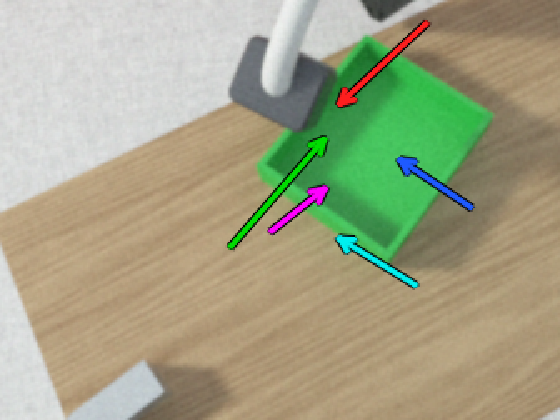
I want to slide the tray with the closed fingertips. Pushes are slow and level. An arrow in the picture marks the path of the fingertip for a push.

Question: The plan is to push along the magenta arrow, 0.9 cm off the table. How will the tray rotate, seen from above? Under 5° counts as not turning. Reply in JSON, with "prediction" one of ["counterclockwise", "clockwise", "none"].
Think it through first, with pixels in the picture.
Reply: The push goes from [271, 231] to [324, 188].
In the picture, it goes mostly right.
The center of mass is at [375, 150].
The push's line passes through the center of mass.
Pushing right, through the center of mass, slides it with almost no turn.
Answer: {"prediction": "none"}
